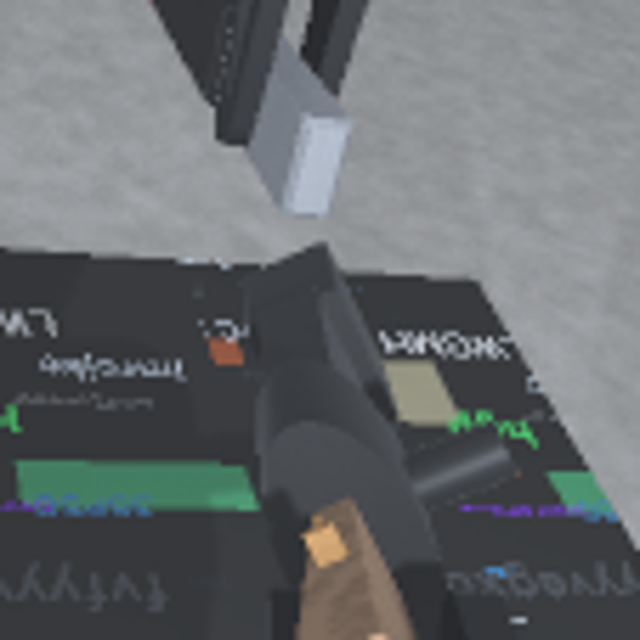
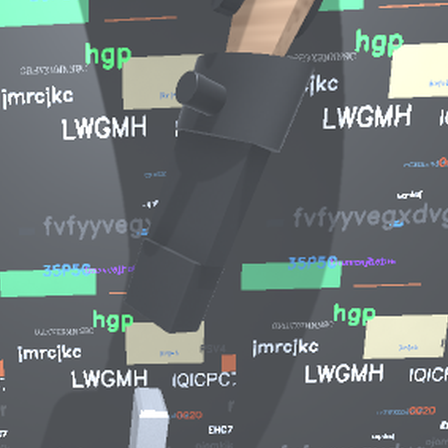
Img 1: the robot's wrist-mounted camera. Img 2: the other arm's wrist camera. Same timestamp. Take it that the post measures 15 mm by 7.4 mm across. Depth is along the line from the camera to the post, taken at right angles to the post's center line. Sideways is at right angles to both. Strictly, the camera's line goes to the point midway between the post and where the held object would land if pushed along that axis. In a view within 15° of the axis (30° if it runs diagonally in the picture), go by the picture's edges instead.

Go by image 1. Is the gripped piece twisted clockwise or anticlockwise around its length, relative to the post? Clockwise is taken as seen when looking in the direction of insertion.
anticlockwise
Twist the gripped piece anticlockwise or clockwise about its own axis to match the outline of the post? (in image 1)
clockwise
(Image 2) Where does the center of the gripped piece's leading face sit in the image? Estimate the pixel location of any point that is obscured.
[159, 316]
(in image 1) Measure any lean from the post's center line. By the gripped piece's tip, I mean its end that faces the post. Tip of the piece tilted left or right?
Right
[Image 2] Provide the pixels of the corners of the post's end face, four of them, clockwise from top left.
[136, 386], [159, 387], [167, 413], [141, 411]
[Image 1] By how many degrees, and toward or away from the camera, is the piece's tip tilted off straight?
12 degrees, away from the camera.
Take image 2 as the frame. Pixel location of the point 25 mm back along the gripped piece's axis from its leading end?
[192, 226]
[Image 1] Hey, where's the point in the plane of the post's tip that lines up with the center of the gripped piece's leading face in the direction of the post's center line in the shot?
[280, 261]
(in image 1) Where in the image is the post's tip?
[318, 172]
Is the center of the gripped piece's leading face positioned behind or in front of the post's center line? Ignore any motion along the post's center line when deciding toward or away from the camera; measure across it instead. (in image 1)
behind
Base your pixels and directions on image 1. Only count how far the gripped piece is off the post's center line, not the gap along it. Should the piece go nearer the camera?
Yes
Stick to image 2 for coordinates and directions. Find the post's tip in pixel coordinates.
[151, 398]
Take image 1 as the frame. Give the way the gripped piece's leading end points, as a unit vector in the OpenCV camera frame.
[0.01, -0.28, 0.96]
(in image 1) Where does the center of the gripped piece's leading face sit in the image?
[313, 322]
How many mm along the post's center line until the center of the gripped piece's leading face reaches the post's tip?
18.3 mm
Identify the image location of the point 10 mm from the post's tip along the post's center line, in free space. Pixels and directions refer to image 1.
[338, 200]
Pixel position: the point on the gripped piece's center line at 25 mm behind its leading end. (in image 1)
[328, 401]
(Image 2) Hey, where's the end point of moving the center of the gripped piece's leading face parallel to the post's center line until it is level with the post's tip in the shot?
[153, 376]
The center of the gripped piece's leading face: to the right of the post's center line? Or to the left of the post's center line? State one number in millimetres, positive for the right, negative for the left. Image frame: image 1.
-10.9
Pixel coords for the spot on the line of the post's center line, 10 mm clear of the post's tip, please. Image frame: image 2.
[155, 363]
